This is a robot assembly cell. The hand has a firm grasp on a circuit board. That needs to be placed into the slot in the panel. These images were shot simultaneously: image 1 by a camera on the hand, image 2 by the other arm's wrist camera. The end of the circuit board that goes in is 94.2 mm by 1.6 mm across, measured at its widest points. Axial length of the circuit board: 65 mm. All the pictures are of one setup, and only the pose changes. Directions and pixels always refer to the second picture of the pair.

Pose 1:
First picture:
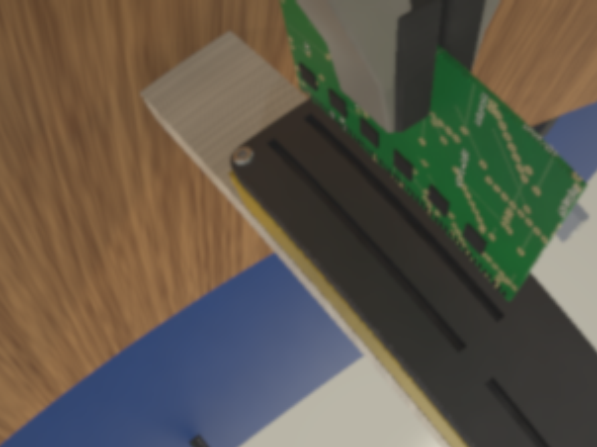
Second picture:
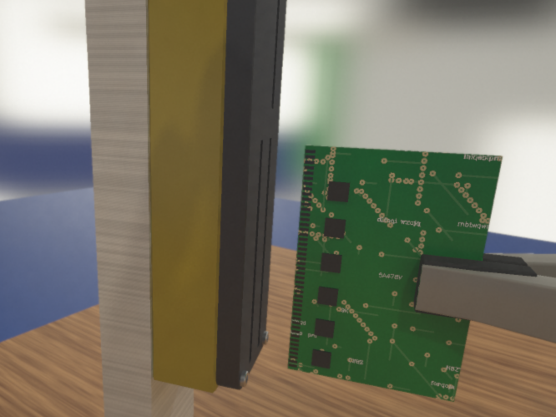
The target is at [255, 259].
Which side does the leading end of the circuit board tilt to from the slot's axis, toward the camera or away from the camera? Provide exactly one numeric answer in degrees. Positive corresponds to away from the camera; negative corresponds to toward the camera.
0
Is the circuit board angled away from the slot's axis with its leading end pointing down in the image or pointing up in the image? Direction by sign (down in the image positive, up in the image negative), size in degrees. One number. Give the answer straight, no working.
0
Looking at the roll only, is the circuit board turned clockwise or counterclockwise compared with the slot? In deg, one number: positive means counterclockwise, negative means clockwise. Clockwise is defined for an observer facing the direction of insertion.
0
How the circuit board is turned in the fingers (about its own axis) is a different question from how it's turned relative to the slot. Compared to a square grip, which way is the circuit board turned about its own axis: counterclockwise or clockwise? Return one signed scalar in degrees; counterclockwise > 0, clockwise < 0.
0
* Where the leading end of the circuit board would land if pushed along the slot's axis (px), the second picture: [255, 259]

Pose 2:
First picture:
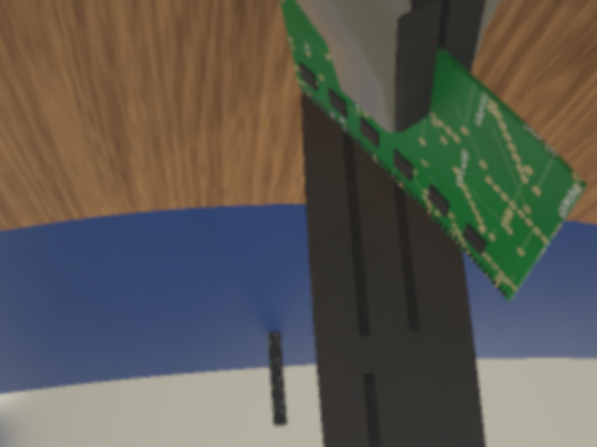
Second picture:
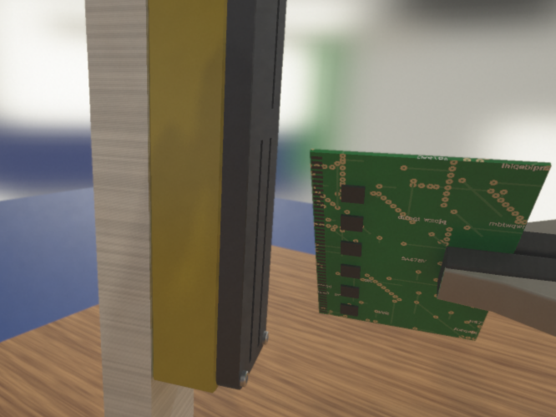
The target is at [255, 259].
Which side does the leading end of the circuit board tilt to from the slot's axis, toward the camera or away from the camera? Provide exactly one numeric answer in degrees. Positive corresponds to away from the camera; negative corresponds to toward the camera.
+3
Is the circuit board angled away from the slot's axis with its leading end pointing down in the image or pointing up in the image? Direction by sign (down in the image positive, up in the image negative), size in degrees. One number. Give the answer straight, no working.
-1
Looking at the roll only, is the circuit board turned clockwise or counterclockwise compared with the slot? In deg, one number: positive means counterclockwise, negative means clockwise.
+34
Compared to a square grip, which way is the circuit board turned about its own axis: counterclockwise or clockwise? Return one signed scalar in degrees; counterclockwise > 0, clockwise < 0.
0
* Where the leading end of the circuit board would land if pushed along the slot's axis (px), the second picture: [256, 239]

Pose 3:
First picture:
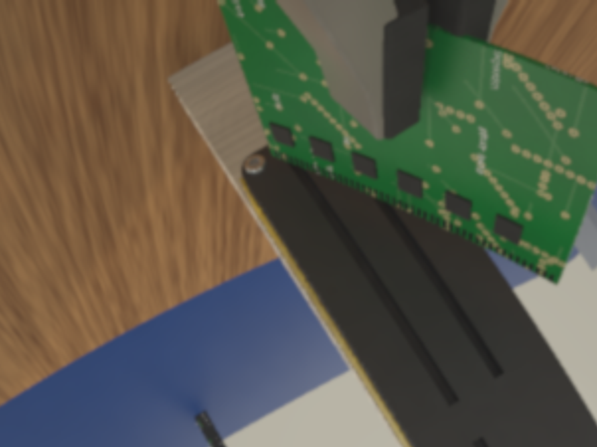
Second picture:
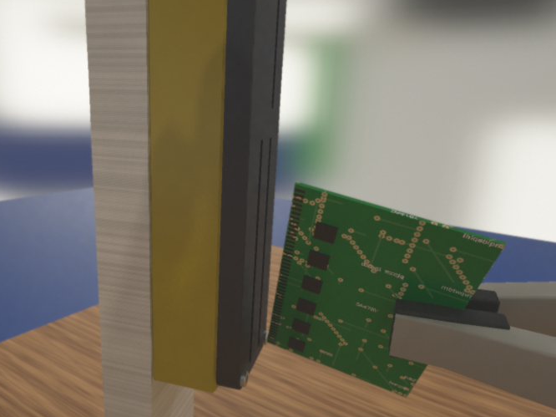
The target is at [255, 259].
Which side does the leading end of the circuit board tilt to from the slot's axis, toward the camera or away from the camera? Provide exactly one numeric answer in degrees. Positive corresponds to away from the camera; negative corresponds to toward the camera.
-1
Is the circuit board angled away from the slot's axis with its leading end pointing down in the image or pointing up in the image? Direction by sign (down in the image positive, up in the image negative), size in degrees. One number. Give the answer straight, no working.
-11
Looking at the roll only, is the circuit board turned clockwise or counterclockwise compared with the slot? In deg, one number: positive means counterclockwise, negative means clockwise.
+26
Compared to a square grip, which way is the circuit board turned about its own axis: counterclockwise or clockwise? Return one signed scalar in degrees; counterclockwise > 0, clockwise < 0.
+19
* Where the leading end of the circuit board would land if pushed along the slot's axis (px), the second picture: [253, 272]

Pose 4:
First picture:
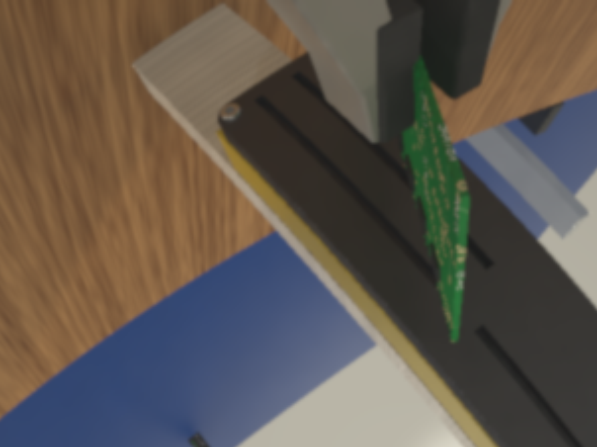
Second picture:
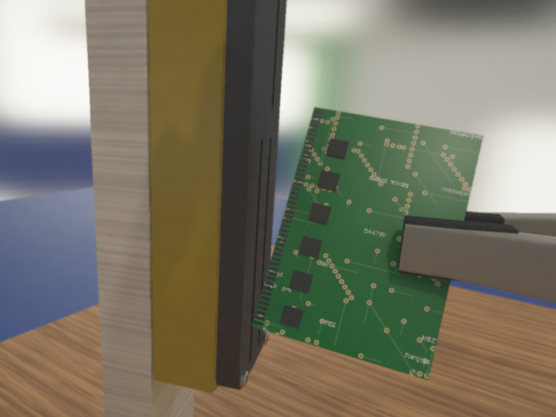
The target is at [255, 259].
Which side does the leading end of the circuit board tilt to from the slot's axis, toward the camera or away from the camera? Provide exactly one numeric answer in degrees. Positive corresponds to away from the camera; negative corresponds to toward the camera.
-2
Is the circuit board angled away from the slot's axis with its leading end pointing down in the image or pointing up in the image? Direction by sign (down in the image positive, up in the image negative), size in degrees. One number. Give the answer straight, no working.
-7
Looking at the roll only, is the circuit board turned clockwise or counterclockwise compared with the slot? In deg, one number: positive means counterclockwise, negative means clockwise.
-28
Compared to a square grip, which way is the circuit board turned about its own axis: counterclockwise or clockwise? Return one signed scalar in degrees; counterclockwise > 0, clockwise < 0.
-28
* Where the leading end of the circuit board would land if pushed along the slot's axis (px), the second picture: [260, 211]

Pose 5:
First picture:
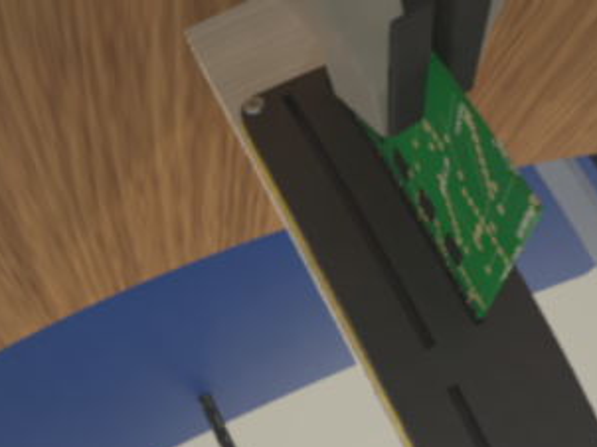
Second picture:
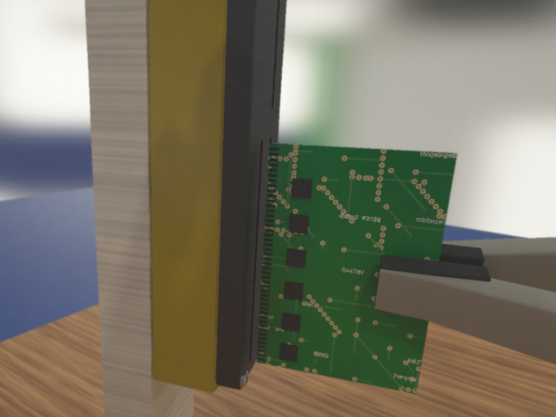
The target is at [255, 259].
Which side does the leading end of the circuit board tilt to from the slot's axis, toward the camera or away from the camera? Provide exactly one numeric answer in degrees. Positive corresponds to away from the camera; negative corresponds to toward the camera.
0
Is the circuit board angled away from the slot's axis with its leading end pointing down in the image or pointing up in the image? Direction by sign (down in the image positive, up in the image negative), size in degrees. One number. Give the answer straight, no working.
0
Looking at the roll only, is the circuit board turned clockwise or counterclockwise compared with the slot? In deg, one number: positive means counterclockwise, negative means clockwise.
0
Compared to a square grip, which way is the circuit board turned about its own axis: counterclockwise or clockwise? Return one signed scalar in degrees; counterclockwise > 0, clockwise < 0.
-12
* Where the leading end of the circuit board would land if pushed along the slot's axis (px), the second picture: [255, 258]

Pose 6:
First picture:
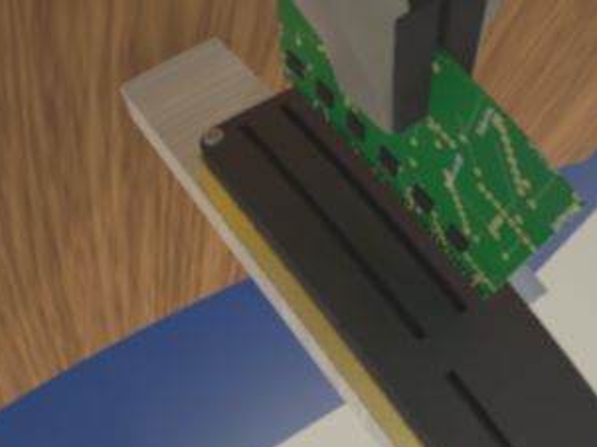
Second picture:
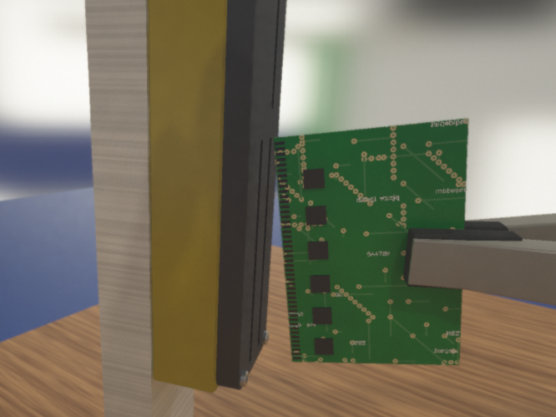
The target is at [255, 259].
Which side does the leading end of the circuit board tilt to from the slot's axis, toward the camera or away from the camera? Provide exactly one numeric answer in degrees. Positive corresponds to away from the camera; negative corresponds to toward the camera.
-2
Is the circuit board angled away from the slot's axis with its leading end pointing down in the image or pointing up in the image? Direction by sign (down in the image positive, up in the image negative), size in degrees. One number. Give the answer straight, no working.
+9
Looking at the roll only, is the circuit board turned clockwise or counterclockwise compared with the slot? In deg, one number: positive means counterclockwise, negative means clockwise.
+3
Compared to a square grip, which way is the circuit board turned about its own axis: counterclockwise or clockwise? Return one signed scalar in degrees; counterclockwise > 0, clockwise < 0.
-1
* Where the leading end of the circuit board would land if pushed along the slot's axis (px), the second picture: [254, 253]
